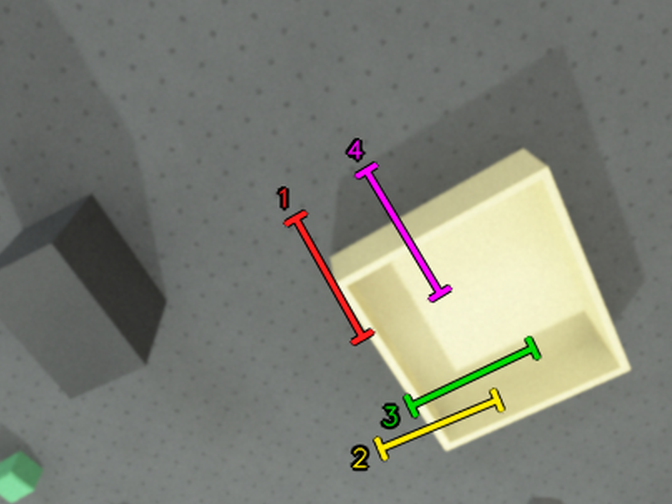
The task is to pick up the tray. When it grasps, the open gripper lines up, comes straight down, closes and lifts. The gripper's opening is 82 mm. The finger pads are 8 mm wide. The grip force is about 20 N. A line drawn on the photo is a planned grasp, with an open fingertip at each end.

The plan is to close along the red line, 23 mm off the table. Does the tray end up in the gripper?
No
